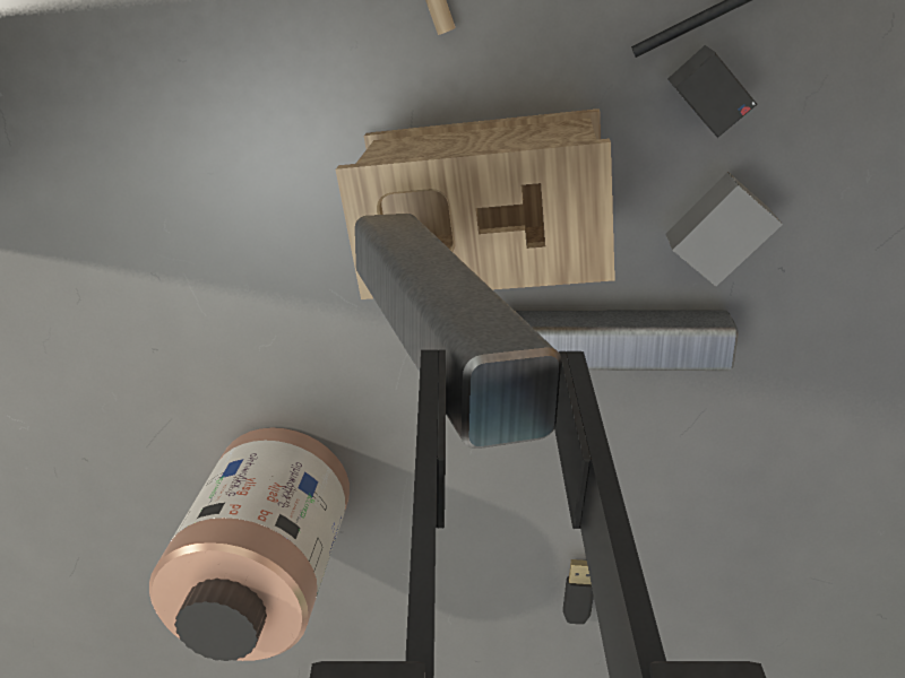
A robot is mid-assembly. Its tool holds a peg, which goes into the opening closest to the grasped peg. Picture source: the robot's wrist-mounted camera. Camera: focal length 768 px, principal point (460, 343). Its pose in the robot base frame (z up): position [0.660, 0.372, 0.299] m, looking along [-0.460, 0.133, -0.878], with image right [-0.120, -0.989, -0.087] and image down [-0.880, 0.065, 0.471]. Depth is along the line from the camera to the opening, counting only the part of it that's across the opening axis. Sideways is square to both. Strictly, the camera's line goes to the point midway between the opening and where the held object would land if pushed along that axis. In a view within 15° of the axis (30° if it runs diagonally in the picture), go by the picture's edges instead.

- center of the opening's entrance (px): (416, 226)
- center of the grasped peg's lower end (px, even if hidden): (386, 244)
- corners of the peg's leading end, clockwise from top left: (357, 218), (413, 215), (413, 269), (359, 273)
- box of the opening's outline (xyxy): [376, 190, 454, 261]
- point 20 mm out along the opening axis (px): (407, 248)
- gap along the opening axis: 15.7 mm
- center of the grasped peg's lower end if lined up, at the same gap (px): (409, 243)
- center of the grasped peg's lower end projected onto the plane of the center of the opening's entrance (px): (394, 227)
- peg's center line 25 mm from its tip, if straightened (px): (371, 275)
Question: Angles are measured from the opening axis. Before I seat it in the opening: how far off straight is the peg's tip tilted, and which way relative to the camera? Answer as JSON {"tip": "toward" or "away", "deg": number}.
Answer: {"tip": "away", "deg": 14.0}
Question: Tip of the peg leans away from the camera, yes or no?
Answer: Yes
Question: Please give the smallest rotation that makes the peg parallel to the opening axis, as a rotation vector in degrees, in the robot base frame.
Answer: [-23, -2, 0]
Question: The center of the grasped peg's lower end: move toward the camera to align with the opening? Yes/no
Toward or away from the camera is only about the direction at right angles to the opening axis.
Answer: yes
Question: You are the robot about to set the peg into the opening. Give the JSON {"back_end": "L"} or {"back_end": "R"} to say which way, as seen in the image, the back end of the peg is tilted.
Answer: {"back_end": "R"}
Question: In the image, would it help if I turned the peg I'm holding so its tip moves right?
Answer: Yes
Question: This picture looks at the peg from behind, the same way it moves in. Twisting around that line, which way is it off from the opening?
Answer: Clockwise.
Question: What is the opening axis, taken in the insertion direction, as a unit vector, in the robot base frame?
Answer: [0.00, 0.00, -1.00]
